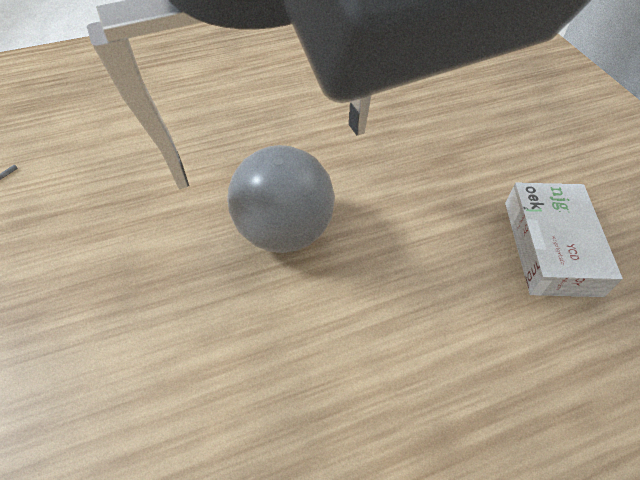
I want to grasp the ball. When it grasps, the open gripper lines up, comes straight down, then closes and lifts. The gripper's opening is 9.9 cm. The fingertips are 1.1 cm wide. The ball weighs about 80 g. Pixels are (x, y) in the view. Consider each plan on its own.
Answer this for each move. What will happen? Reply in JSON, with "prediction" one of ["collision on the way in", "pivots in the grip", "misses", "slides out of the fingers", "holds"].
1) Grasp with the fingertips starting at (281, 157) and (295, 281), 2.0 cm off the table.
{"prediction": "holds"}
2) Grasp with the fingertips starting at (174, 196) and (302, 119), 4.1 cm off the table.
{"prediction": "misses"}
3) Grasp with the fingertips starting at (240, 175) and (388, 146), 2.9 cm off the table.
{"prediction": "collision on the way in"}
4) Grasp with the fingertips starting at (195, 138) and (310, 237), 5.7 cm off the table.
{"prediction": "slides out of the fingers"}
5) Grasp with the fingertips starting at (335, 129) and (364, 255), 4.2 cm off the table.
{"prediction": "misses"}
